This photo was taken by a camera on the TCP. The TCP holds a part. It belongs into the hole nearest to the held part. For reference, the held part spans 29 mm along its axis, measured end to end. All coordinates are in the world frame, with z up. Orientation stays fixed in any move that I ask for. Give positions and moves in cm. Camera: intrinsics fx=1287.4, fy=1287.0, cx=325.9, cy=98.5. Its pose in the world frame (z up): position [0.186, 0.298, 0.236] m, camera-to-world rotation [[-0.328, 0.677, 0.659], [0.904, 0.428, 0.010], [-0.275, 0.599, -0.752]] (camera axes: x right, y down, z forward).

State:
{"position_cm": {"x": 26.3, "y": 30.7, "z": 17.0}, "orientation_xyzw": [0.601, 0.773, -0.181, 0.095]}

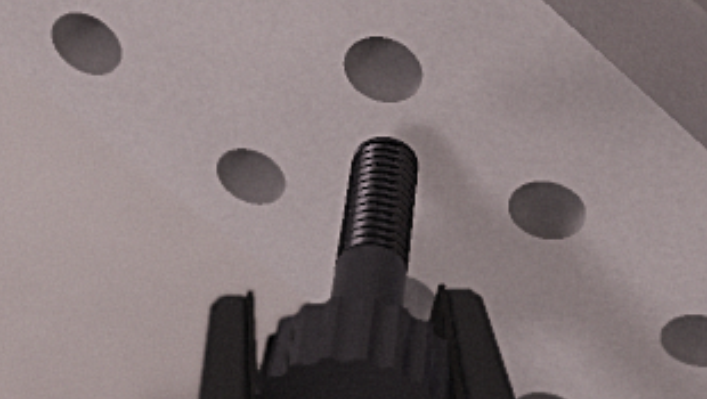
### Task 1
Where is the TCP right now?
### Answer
{"x": 26.3, "y": 30.7, "z": 17.0}
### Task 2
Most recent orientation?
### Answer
[0.601, 0.773, -0.181, 0.095]
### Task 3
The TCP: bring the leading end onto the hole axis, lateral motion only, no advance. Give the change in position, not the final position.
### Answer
{"x": -0.3, "y": -0.3, "z": 0.0}
